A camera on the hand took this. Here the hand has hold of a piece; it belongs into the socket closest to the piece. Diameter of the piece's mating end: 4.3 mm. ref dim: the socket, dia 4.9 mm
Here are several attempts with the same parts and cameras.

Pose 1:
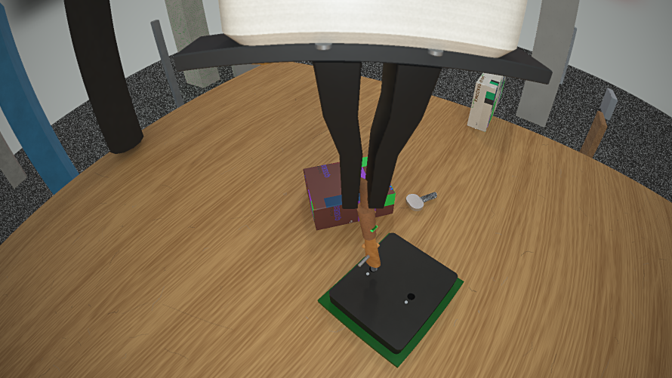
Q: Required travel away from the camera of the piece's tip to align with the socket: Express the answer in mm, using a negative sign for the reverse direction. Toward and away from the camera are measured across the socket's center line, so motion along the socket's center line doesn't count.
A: 3.6
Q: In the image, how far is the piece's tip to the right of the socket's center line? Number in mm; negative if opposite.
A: 0.7
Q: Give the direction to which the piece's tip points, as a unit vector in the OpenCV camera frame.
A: [0.17, 0.71, 0.68]

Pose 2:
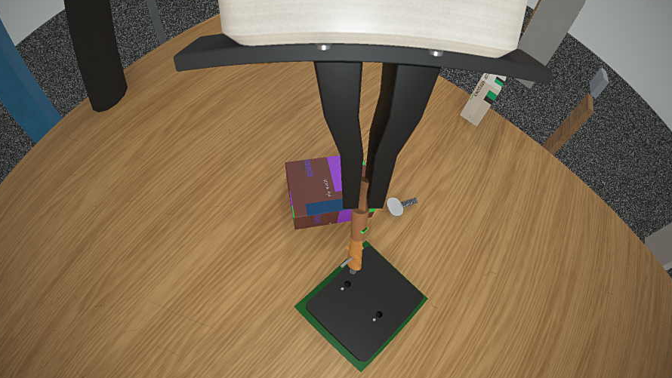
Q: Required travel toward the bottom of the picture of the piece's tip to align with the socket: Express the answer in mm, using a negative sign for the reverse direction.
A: 3.5
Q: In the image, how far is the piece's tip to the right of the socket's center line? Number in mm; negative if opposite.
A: 0.0
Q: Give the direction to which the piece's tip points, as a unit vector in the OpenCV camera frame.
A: [-0.01, 0.73, 0.68]

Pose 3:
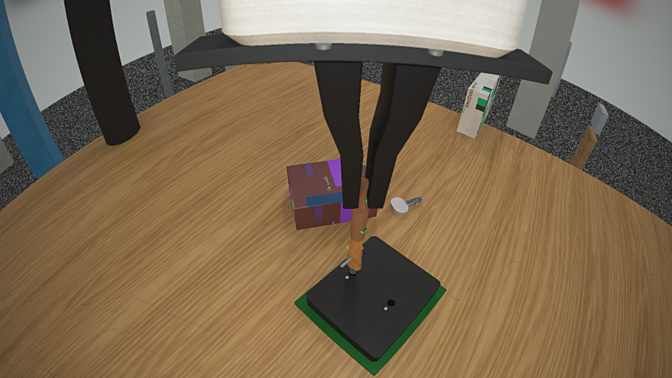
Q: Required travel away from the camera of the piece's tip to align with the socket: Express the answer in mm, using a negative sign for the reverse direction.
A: 0.0
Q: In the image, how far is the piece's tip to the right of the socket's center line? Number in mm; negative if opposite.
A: 0.0
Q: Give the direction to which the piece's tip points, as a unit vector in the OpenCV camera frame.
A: [-0.01, 0.73, 0.68]

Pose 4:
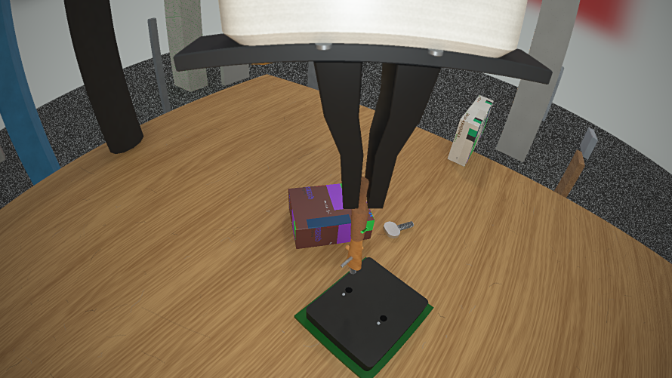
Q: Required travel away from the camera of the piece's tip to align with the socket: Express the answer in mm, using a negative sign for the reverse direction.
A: 0.1
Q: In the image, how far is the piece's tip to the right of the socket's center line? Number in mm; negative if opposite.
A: 0.0
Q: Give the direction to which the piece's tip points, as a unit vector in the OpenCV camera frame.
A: [-0.01, 0.73, 0.68]

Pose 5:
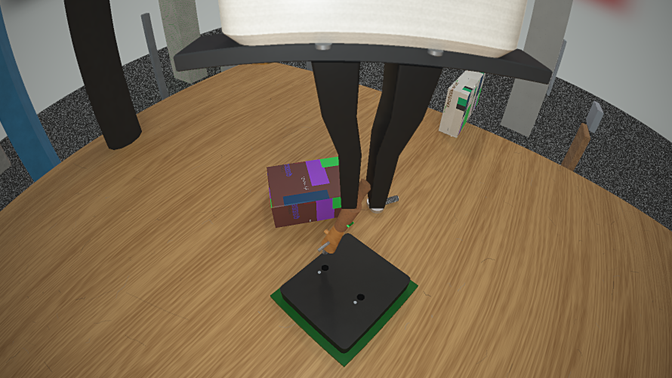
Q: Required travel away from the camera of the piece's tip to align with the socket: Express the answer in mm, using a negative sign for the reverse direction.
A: -5.7
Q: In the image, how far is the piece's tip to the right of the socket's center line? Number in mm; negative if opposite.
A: 0.2
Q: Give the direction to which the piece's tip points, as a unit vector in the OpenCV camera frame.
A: [-0.25, 0.56, 0.79]

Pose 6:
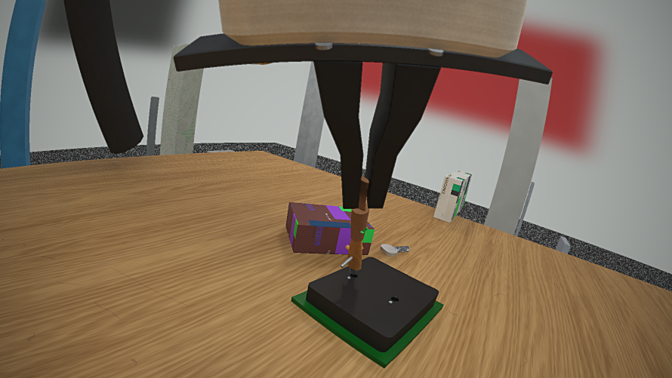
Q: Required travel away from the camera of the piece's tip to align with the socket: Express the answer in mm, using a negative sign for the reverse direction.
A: 0.5
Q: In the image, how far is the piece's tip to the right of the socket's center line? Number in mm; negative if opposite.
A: -1.3
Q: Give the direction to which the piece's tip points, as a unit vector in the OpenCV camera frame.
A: [-0.01, 0.73, 0.68]

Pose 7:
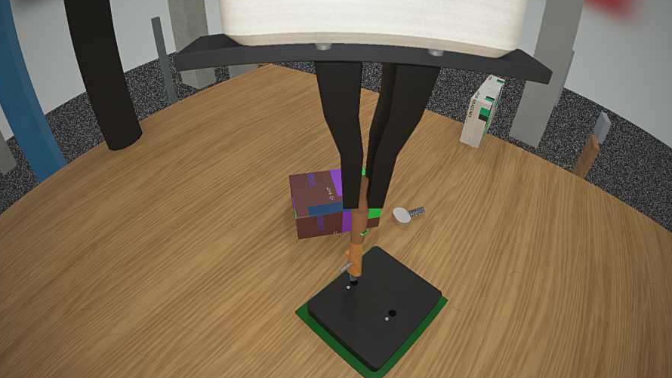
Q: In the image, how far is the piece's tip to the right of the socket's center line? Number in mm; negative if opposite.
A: -1.1
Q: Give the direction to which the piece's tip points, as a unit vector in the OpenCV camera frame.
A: [-0.01, 0.78, 0.62]

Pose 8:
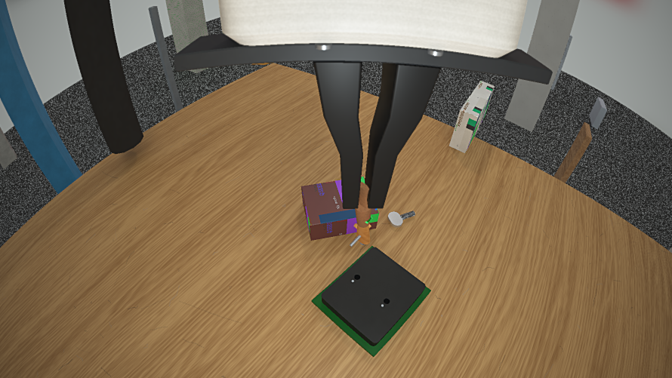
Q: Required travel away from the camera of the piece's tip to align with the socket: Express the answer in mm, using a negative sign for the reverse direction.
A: 0.2
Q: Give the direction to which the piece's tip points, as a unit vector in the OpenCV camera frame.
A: [0.09, 0.49, 0.87]
